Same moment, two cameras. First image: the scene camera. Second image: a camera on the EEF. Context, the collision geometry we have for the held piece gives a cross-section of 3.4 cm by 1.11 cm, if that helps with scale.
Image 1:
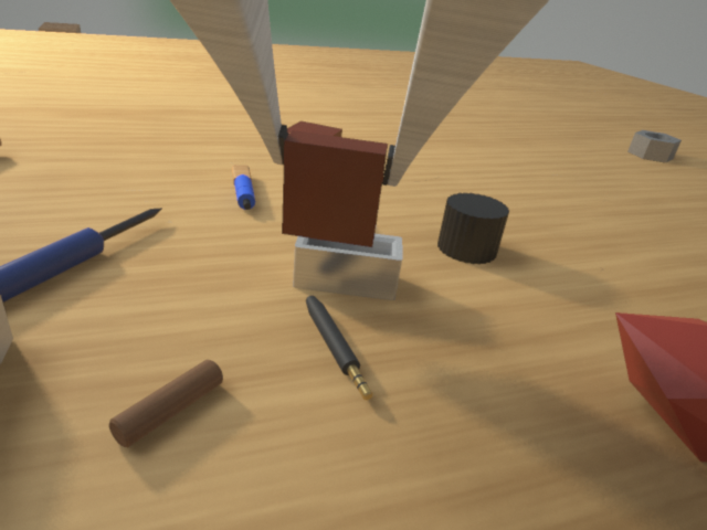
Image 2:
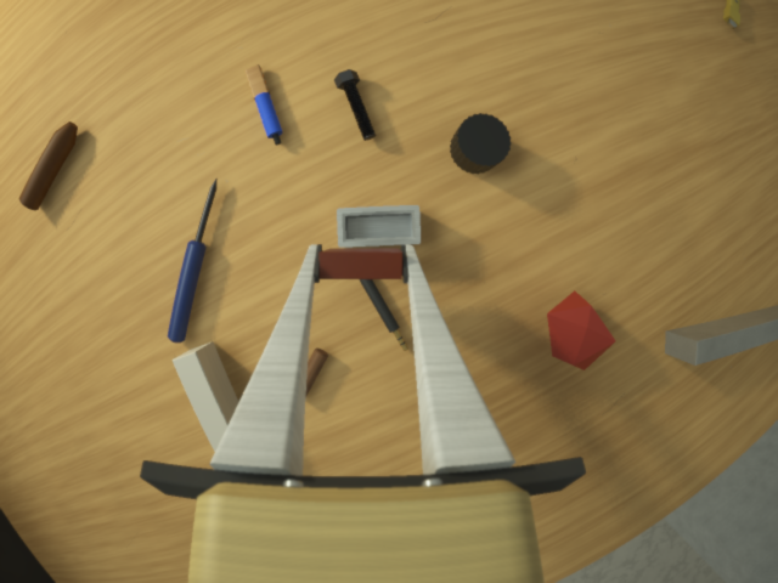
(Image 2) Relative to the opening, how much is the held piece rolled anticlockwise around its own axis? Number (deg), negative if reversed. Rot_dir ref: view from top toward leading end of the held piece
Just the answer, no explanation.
-3
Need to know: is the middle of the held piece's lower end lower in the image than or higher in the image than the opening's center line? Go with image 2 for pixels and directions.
Lower
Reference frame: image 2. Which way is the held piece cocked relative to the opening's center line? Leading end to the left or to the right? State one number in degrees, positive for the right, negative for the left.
0
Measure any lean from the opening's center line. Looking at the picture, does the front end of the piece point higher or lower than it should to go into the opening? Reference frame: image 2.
higher
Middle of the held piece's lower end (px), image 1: [329, 233]
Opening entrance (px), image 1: [350, 241]
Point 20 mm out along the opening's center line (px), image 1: [355, 197]
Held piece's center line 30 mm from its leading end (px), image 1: [335, 158]
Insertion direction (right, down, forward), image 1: [-0.10, 0.85, 0.52]
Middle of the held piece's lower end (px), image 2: [364, 259]
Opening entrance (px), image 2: [378, 225]
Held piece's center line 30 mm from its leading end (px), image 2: [361, 264]
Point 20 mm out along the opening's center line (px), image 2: [378, 223]
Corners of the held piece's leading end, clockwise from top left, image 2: [330, 248], [398, 248], [398, 270], [330, 270]
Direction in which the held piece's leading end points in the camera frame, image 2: [-0.02, -0.15, 0.99]
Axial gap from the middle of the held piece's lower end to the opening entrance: 11.1 mm
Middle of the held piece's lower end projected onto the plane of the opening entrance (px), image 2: [365, 258]
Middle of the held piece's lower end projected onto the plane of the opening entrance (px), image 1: [326, 259]
